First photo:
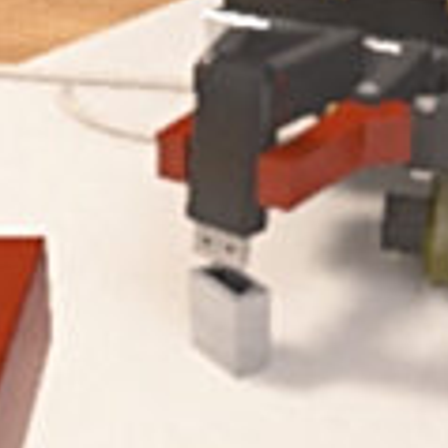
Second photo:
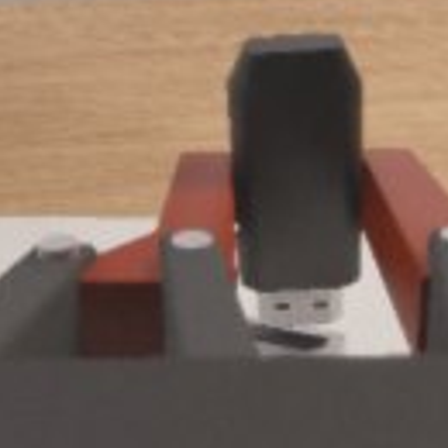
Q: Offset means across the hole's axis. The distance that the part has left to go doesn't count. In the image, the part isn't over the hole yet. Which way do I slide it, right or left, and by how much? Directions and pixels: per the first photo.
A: Right, 2 mm
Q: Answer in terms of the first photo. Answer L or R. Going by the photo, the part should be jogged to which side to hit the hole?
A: R
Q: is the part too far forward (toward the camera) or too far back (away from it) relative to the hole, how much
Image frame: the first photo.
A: too far back, 3 mm
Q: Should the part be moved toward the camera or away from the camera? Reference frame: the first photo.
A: toward the camera
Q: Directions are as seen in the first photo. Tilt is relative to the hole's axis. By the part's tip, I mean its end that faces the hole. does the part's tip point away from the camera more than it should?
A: no
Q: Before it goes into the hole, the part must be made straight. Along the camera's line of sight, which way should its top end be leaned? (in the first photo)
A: Toward the camera
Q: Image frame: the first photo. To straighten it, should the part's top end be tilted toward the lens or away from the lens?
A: Toward the lens, 5 degrees.
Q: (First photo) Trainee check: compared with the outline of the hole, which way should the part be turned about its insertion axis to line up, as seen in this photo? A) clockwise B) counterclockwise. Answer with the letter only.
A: A
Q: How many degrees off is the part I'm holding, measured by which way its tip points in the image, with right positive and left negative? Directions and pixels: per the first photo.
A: -6°
